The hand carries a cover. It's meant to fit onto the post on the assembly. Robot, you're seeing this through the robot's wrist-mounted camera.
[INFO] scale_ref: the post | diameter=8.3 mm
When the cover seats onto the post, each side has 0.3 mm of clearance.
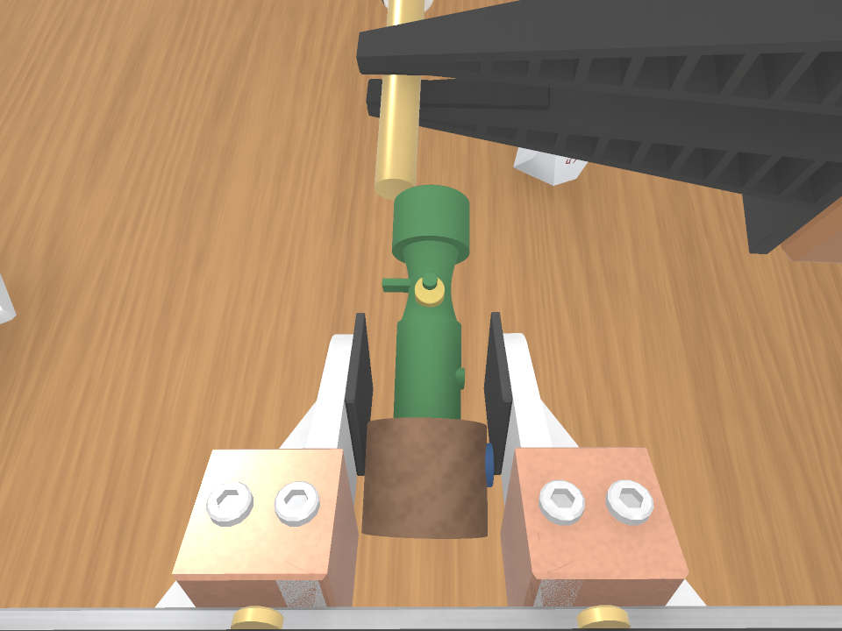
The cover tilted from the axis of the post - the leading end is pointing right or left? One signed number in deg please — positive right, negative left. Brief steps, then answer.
Leading end at [431, 203]
50 mm back along its center line: [426, 465]
If it were straight, that would be at [421, 465]
The difference has a component of 4.7 px right
At about 5.87 px/mm, that's 4.7 / 5.87 = 0.8 mm
Its tail end leans asin(0.8 / 50) = 1° that way, so its leading end points left
Answer: -1
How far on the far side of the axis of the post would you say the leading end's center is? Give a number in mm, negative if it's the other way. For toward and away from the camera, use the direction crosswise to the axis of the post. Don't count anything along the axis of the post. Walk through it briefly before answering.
Leading end at [431, 203], post at [394, 189]
Gap along the axis ≈ 4.0 mm
Pushed straight on, it lands at [432, 185]
Its miss has a component of 6.2 px toward the camera
Scale that way ≈ 2.62 px/mm
Offset = 6.2 / 2.62 = 2.4 mm
Answer: -2.4
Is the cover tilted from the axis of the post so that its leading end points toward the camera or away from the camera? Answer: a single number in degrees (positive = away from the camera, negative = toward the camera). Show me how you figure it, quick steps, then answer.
If it were straight, the cover would be seen about 61° from end-on
It's seen about 61° from end-on
Its tail end leans 61 - 61 = 0°
Answer: 0
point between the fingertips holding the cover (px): [428, 352]
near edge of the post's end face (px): [394, 178]
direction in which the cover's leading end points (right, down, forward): [0.02, -0.95, 0.30]
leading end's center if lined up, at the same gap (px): [393, 207]
